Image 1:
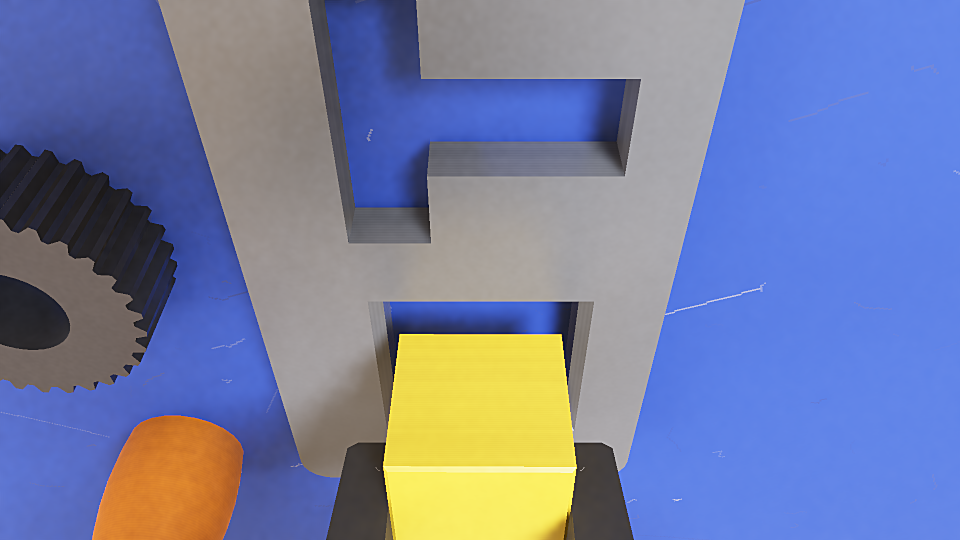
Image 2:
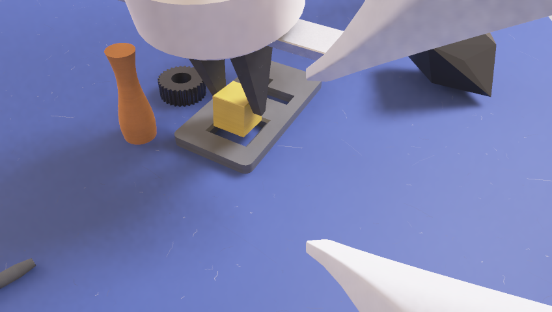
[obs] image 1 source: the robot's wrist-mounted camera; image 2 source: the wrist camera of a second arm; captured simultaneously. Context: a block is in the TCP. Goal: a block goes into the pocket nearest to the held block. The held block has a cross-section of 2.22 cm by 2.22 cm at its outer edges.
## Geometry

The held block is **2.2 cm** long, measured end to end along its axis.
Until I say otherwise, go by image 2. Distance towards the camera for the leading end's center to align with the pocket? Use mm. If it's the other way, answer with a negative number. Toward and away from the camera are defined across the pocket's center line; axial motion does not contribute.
-1
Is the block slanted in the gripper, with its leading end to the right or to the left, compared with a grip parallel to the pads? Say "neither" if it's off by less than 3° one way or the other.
neither
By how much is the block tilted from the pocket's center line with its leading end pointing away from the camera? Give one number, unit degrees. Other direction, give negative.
-4
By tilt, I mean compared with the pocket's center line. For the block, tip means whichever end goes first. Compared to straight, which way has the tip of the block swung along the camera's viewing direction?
Toward the camera
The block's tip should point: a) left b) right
b
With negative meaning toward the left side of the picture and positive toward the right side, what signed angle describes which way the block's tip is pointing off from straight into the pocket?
-2°
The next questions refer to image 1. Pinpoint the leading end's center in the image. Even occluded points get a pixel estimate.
(480, 386)
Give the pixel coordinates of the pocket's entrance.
(480, 372)
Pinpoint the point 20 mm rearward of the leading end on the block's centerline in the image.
(479, 505)
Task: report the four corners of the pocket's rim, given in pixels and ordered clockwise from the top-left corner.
(381, 310), (580, 310), (564, 424), (397, 424)
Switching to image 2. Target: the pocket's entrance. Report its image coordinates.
(238, 125)
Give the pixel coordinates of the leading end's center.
(237, 123)
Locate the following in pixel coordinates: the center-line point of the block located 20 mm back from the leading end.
(238, 96)
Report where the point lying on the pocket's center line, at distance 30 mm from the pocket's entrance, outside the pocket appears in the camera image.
(237, 86)
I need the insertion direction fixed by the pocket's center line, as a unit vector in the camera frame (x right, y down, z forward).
[-0.04, 0.72, 0.69]
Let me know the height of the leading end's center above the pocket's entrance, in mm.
2 mm
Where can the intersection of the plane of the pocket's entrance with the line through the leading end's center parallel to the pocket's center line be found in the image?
(237, 125)
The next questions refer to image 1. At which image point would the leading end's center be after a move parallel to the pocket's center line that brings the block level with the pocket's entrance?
(480, 375)
